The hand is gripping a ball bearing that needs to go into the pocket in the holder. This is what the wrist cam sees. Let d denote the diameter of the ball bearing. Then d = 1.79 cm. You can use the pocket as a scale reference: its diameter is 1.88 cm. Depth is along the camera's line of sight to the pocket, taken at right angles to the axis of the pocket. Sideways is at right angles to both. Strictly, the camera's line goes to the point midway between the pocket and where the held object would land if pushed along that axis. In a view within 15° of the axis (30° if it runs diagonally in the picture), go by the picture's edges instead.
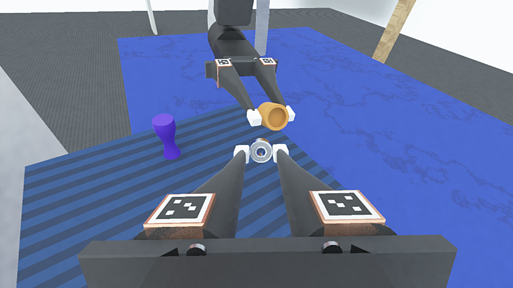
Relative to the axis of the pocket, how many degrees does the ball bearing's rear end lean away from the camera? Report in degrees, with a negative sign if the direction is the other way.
-18
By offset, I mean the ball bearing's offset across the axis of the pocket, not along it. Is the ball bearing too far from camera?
No
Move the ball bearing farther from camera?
Yes
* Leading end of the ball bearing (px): (260, 148)
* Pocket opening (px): (277, 117)
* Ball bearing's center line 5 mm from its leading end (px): (260, 151)
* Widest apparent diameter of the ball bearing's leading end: 23 px
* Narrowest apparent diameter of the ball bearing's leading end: 21 px
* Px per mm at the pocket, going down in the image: 1.1
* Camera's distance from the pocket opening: 19.6 cm
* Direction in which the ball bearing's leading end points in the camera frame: [0.01, -0.29, 0.96]
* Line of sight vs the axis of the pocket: 27°
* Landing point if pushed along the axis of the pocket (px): (249, 140)
